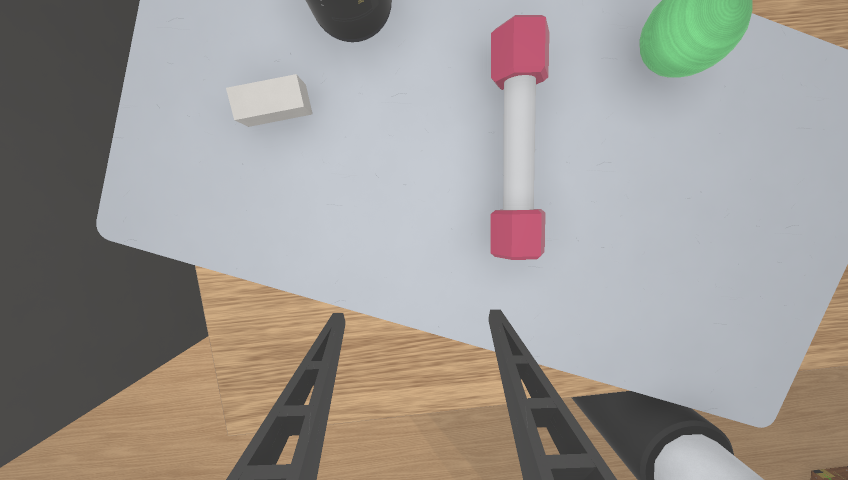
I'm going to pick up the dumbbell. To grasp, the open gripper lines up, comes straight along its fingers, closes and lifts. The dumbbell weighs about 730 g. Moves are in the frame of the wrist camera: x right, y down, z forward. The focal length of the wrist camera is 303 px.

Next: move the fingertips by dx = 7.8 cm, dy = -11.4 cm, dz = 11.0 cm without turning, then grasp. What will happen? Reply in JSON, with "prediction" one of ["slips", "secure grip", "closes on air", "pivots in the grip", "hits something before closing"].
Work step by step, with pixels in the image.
Open fingertips: (477, 140) and (556, 139)
Their height above the table: 1.8 cm
Way in: clear.
The fingers overlap it by 1.7 cm from their tips.
Width at the pads: 2.3 cm
Once gripped, the pads press on it head-on.
Weight: about 730 g
Center of mass: (518, 147)
The pads can hold that.
Answer: {"prediction": "secure grip"}

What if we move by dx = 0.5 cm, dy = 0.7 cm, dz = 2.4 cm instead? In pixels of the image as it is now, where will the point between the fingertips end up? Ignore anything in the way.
(428, 317)

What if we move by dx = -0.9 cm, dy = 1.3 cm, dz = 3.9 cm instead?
(402, 322)

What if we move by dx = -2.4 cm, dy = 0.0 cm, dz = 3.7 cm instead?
(376, 299)

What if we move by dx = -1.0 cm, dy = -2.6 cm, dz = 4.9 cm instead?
(402, 253)
